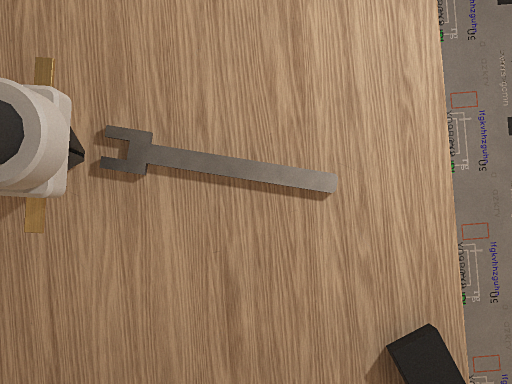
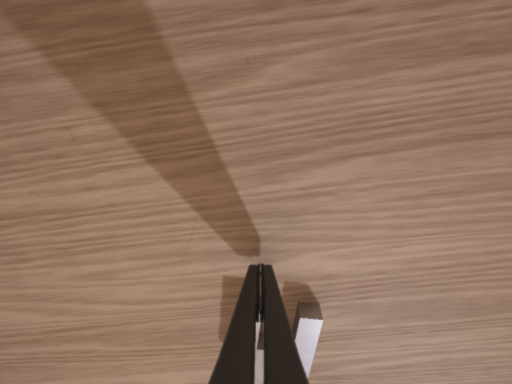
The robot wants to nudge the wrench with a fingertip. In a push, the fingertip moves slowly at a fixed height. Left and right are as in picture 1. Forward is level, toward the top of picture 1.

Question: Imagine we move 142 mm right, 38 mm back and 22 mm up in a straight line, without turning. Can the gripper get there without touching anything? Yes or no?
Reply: No
